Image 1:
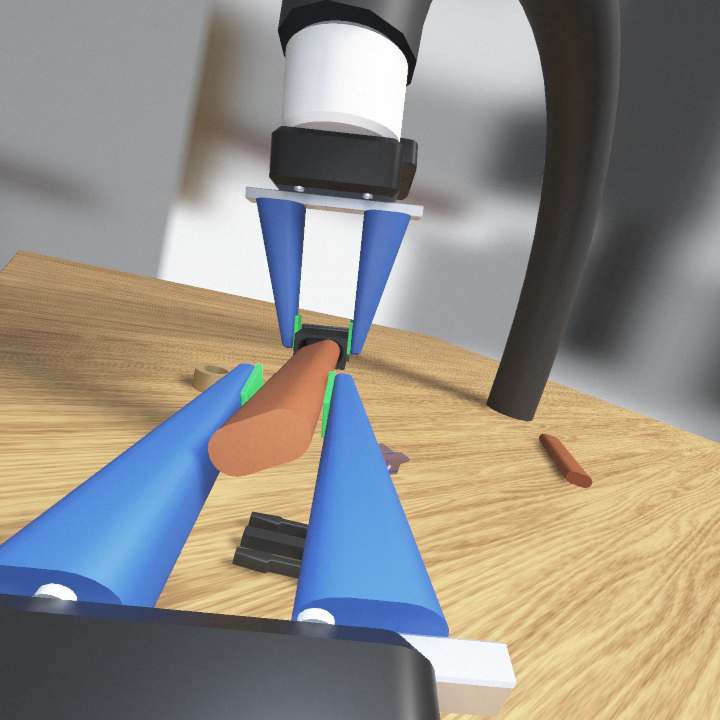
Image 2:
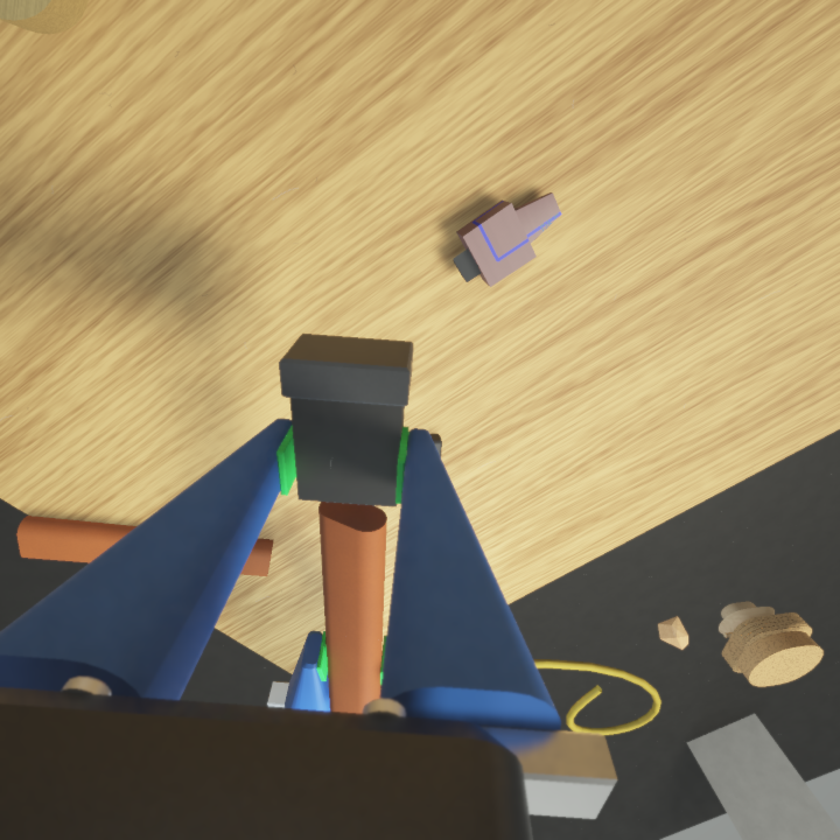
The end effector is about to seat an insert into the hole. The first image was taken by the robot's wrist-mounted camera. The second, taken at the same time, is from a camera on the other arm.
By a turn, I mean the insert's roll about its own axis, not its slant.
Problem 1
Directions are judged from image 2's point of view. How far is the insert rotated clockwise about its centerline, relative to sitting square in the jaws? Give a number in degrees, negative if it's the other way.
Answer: 25
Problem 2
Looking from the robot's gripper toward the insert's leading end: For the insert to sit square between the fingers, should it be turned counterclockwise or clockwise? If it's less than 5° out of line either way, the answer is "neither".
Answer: clockwise
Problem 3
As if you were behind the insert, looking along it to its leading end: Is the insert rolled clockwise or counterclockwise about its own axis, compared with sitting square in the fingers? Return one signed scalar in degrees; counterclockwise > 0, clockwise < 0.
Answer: 25
